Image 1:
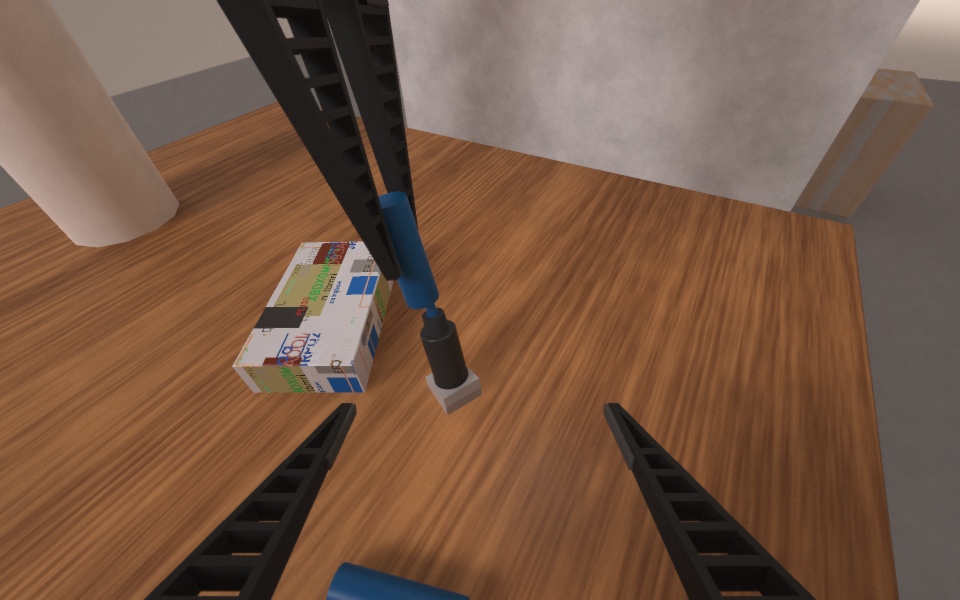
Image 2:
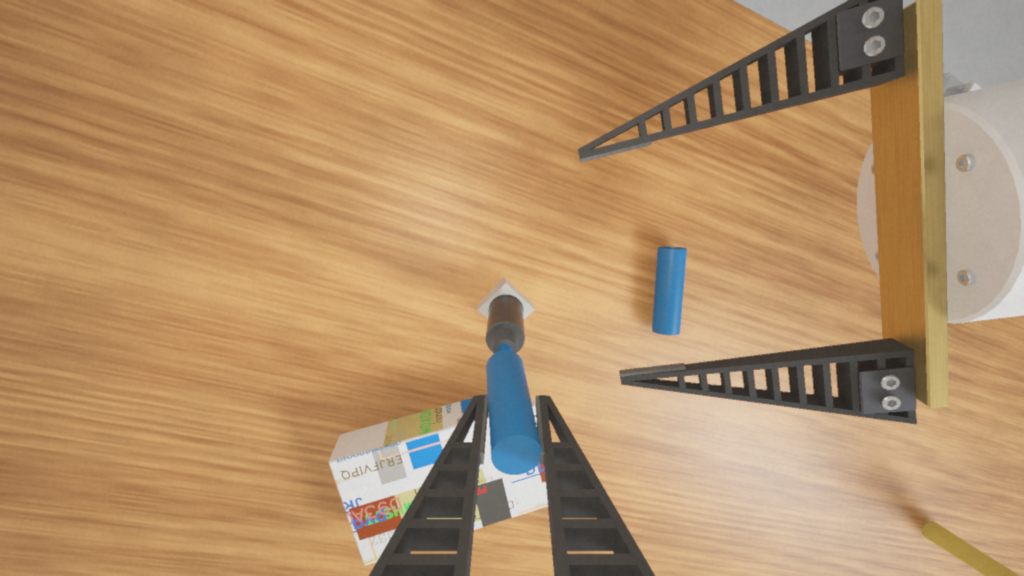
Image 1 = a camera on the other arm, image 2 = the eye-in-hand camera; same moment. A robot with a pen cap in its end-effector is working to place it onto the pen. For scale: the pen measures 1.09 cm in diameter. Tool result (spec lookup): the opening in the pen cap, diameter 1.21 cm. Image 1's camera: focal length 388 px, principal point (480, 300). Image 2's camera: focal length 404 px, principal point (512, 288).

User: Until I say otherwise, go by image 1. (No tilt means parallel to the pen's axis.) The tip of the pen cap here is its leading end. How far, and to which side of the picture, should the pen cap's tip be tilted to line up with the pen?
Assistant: 3° to the left
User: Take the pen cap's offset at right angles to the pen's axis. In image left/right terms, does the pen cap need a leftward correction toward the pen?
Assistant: No
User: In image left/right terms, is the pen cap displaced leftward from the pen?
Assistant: Yes
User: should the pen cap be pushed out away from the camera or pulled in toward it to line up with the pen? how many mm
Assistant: pulled in toward the camera, 1 mm
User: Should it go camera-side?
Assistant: Yes.
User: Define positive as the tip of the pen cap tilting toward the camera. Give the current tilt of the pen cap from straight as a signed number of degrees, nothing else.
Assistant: -5
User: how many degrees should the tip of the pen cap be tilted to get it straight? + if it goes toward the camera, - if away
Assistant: +5°
